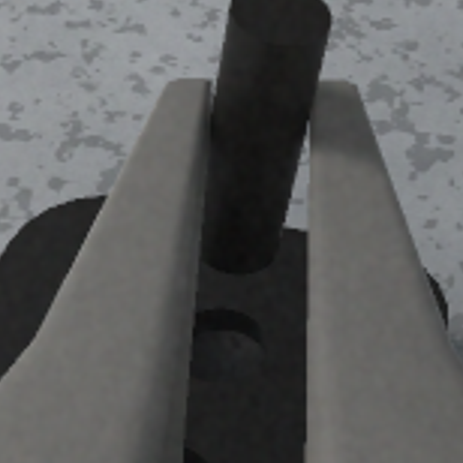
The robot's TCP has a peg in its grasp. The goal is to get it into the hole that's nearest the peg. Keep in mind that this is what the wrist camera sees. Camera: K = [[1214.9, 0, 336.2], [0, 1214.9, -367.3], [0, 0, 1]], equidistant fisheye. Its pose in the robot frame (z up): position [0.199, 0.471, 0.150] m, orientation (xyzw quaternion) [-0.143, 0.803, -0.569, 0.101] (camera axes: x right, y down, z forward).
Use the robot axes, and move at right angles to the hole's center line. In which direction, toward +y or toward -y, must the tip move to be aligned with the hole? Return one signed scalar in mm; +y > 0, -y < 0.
5

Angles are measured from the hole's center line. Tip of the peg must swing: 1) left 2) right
2

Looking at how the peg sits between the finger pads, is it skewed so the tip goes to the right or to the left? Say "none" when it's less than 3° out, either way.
Left

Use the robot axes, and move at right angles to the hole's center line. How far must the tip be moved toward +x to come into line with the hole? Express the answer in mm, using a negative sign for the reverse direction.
1

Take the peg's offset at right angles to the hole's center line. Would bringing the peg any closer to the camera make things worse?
No

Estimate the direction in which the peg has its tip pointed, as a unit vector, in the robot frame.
[0.17, 0.06, -0.98]

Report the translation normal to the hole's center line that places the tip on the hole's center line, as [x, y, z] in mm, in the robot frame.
[0.7, 4.7, 0.0]

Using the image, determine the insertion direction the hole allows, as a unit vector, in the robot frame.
[0.00, 0.00, -1.00]

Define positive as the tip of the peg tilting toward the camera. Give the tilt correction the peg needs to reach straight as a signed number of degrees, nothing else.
2

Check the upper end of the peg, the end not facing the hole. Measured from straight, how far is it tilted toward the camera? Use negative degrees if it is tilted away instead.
2°
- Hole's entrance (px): [218, 344]
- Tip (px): [234, 241]
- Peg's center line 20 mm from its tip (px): [261, 109]
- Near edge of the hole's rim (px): [221, 381]
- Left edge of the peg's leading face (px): [190, 239]
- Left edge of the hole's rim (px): [169, 347]
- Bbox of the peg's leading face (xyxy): [190, 209, 278, 274]
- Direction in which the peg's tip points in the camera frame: [-0.18, 0.93, 0.33]
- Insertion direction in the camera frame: [0.00, 0.94, 0.33]
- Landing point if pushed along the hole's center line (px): [240, 317]
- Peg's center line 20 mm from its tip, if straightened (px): [224, 105]
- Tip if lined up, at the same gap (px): [210, 269]
